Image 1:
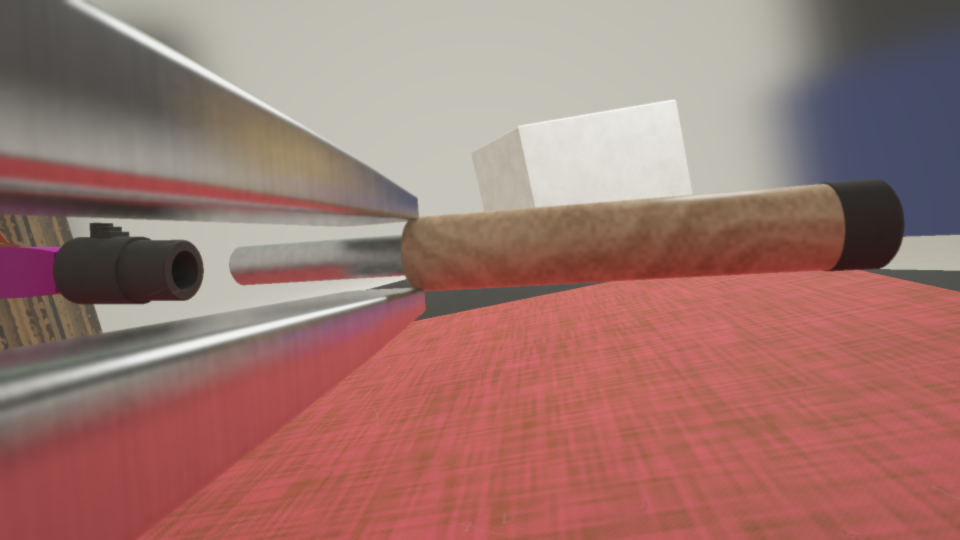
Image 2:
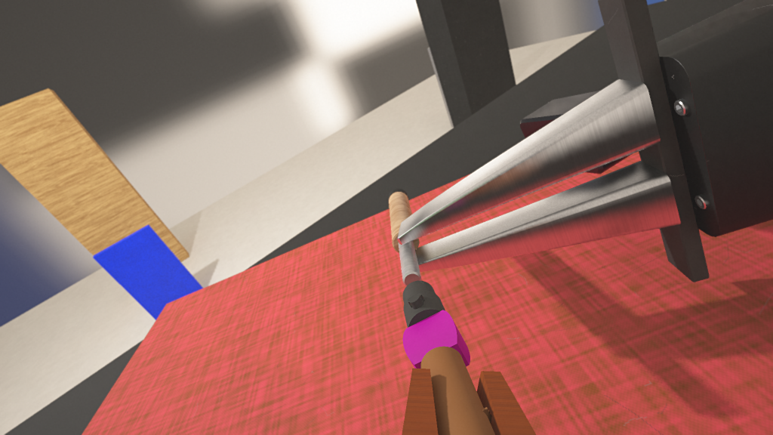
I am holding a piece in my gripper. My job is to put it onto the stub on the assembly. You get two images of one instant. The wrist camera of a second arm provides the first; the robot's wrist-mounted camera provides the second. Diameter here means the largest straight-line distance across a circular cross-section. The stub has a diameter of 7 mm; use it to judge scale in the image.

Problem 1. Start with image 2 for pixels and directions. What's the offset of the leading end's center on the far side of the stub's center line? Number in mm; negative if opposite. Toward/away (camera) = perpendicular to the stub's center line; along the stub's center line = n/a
0
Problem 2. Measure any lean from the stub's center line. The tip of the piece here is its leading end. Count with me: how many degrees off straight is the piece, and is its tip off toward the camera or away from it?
5 degrees, away from the camera.
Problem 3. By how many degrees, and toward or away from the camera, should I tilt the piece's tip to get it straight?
5 degrees, toward the camera.
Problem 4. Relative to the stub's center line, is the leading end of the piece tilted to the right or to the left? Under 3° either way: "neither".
left
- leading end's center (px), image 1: (185, 270)
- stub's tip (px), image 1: (239, 266)
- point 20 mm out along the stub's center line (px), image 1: (144, 272)
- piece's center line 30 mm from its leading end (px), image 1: (34, 270)
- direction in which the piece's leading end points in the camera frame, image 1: [1.00, 0.00, -0.10]
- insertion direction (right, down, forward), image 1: [0.98, -0.06, -0.19]
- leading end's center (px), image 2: (418, 294)
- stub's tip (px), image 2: (412, 280)
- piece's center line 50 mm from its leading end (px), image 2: (458, 415)
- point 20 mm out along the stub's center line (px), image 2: (418, 314)
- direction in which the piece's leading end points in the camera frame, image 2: [-0.06, -0.25, 0.97]
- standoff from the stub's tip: 10 mm
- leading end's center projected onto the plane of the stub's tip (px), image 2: (415, 279)
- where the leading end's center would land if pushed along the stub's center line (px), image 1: (235, 267)
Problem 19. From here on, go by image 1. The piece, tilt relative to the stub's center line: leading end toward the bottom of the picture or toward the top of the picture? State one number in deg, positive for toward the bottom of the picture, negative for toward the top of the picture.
+3
